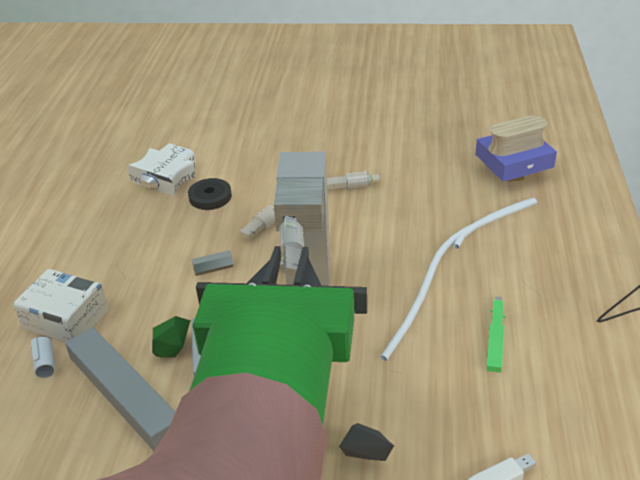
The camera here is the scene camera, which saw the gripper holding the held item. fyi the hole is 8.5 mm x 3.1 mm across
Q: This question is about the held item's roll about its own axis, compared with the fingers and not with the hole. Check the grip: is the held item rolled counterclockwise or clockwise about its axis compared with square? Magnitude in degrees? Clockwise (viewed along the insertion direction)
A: Clockwise, 24 degrees
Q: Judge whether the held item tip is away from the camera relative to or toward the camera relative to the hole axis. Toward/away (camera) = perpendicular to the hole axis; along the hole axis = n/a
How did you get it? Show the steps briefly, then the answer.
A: Tip at (290, 218), hole at (289, 218)
Gap along the axis ≈ 7.9 mm
Pushed straight in, it lands at (291, 211)
Its miss has a component of 6.7 px toward the camera
Scale that way ≈ 1.12 px/mm
Offset = 6.7 / 1.12 = 6.0 mm
Final answer: Toward
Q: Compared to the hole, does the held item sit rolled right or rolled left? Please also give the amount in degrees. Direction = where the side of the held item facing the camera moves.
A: Right, 23 degrees
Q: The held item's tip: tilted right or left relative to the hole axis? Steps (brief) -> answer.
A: Tip at (290, 218)
50 mm back along its center line: (292, 268)
If it were straight, that would be at (285, 265)
The difference has a component of 7.9 px right
At about 1.54 px/mm, that's 7.9 / 1.54 = 5.1 mm
Its rear end leans asin(5.1 / 50) = 6° that way, so its tip points left
Final answer: Left
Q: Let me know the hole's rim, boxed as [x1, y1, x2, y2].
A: [282, 216, 295, 219]
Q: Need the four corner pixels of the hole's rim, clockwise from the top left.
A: (282, 216), (294, 216), (295, 219), (283, 219)
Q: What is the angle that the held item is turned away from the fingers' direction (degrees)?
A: 11 degrees
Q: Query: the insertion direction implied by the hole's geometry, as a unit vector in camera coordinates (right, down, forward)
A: [0.04, -0.63, 0.77]
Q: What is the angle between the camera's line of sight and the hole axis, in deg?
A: 38 degrees
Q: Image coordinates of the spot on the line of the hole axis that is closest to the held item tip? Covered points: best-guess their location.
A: (288, 225)
